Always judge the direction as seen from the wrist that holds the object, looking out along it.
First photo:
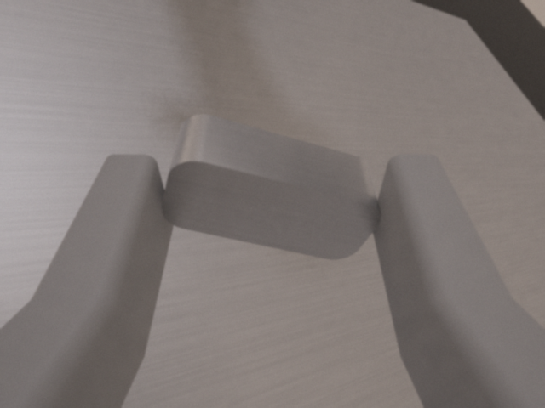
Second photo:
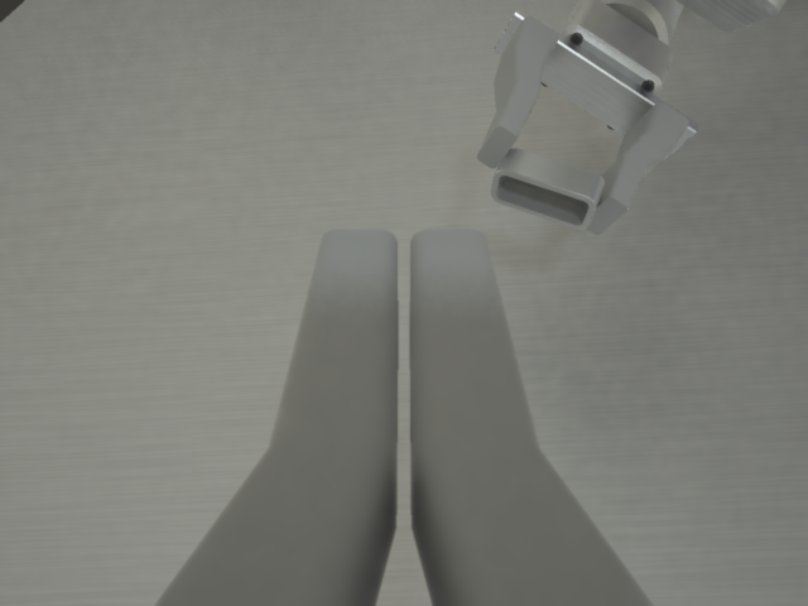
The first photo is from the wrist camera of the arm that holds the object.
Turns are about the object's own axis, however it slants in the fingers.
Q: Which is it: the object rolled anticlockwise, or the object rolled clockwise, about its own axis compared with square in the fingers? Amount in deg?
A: clockwise, 19°
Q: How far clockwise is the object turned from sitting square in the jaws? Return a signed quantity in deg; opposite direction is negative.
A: +19
